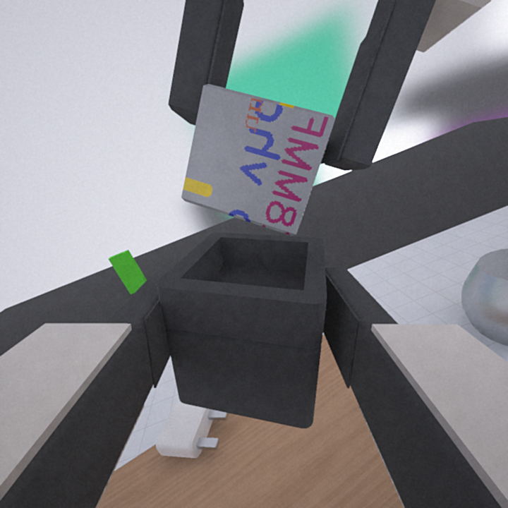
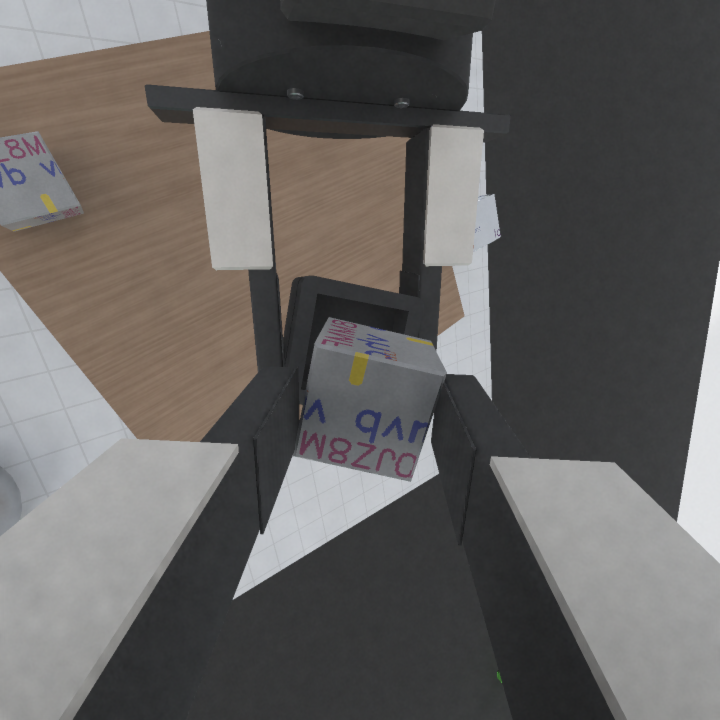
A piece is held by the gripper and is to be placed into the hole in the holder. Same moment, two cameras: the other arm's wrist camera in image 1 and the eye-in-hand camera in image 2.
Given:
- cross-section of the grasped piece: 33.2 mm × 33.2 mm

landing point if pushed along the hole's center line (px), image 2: (358, 366)
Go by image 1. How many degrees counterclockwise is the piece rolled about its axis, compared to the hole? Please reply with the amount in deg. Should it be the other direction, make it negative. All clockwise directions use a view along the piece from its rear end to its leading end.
-0.8
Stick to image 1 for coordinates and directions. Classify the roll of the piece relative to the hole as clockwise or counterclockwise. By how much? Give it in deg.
clockwise, 0.8°
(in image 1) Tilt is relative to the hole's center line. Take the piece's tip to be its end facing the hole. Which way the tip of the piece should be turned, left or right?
It should be turned to the right.
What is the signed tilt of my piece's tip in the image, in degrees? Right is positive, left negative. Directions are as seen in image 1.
-17.2°
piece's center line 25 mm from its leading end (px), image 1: (272, 134)
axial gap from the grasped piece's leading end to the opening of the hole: 13 mm
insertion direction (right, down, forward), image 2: [-0.25, -0.20, 0.95]
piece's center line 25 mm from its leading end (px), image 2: (366, 409)
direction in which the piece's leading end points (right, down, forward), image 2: [0.04, -0.33, 0.94]
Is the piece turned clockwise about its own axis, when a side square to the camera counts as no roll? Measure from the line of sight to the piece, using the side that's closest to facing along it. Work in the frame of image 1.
yes
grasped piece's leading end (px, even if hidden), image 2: (368, 375)
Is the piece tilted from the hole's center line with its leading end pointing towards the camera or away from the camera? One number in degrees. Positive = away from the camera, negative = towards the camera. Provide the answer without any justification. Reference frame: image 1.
-6.7
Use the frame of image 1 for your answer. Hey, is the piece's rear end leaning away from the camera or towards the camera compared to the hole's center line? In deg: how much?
away, 6.7°
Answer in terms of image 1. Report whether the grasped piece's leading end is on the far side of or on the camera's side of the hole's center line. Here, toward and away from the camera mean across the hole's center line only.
far side
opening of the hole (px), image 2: (355, 349)
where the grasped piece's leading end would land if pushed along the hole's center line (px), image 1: (250, 250)
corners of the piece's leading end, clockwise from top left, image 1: (184, 201), (221, 198), (298, 222), (292, 235)
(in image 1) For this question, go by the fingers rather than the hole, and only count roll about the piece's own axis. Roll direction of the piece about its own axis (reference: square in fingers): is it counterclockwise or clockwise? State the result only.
clockwise
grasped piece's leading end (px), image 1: (249, 213)
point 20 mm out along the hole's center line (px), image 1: (251, 196)
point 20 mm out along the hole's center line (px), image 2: (371, 360)
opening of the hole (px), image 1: (253, 257)
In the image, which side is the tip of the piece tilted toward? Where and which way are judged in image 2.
Right
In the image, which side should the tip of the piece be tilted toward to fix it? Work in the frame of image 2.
Left
